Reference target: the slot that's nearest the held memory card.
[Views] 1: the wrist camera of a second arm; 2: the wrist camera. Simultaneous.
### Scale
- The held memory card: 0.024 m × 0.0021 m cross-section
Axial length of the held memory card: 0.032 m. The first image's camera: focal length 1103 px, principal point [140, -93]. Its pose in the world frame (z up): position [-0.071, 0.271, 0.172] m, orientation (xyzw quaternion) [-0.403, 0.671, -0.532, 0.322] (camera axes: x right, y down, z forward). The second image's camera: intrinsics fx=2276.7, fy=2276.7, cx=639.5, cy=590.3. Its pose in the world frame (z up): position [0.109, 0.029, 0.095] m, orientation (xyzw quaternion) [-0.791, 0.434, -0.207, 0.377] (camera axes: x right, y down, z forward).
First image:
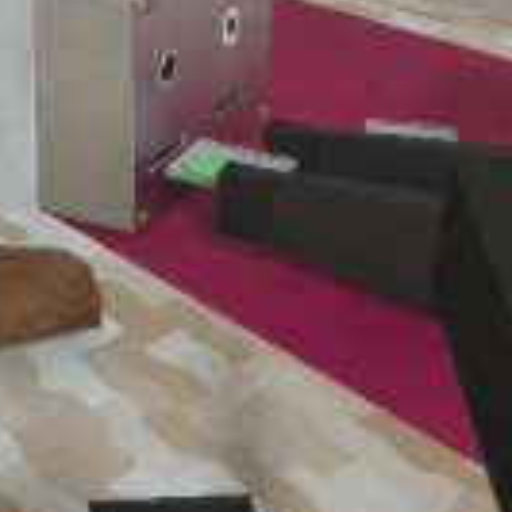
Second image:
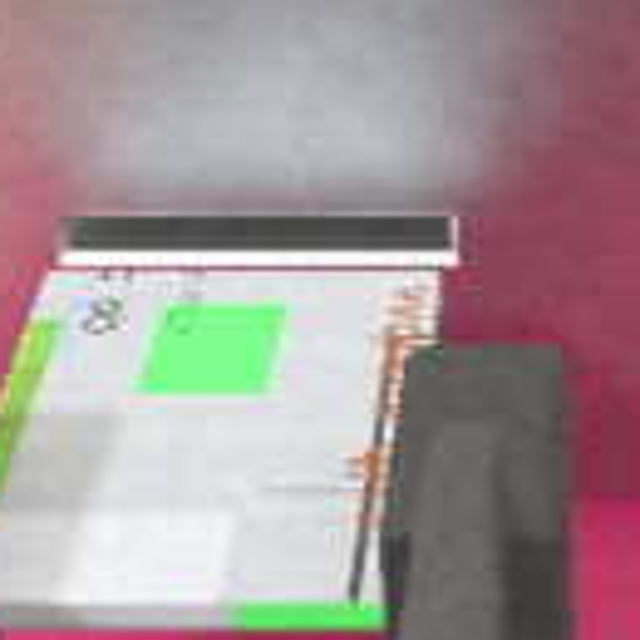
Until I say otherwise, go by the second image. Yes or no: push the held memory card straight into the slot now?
Yes. It's lined up and straight, so slide it straight in.
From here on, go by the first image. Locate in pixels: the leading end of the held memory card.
[183, 155]
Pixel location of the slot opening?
[168, 151]
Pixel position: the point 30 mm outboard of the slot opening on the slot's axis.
[258, 173]
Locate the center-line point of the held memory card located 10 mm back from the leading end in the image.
[212, 163]
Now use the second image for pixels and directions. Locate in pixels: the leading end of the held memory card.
[245, 284]
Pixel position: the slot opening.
[256, 238]
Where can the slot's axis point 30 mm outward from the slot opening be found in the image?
[182, 526]
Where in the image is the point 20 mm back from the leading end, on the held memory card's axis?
[197, 476]
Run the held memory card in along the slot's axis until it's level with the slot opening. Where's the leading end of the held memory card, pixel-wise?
[256, 242]
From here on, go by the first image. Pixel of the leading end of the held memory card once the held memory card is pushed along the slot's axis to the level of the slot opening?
[168, 152]
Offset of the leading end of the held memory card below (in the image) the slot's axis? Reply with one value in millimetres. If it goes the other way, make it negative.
0.2
